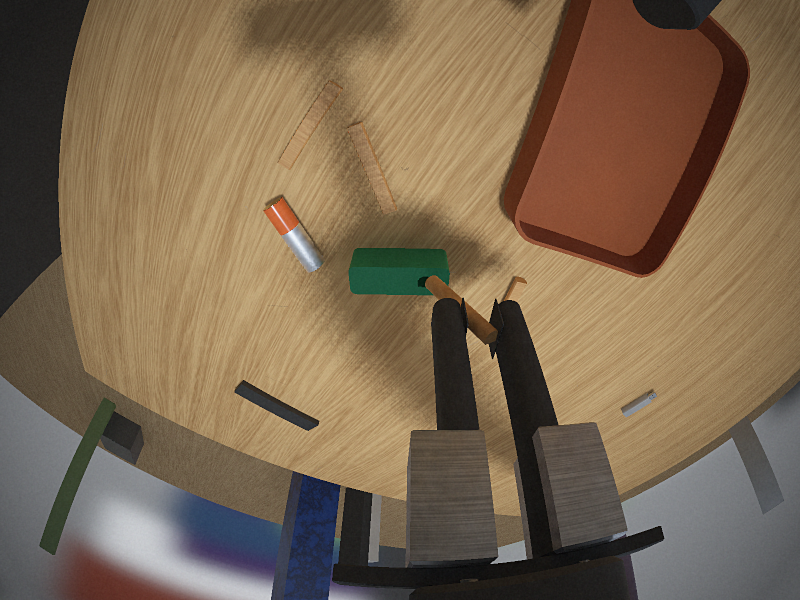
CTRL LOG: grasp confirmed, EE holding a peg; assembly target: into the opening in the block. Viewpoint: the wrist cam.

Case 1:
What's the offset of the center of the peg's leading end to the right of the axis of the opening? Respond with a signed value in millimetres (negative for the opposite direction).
3.9

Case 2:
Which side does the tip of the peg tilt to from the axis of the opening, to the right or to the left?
left

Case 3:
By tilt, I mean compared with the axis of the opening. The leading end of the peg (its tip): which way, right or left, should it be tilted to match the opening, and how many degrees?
Right, 28°

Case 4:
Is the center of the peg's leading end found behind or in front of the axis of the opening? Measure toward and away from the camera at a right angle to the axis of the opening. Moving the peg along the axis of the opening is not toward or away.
in front

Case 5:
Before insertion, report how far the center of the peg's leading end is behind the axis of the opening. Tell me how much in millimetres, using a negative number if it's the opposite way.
-6.5

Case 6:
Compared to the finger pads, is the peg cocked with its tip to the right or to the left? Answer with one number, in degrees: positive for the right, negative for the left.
-28

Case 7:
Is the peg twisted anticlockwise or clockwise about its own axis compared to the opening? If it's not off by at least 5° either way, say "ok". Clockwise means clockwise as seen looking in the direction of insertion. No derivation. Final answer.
ok

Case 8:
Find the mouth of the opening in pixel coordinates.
(425, 283)

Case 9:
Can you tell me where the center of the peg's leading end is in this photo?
(431, 282)

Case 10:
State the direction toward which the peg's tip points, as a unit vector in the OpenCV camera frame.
[-0.45, -0.51, 0.73]

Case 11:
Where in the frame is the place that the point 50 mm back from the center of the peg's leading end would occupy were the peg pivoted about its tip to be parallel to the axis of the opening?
(437, 346)

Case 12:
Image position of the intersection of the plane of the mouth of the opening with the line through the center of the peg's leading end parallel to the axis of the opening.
(431, 273)
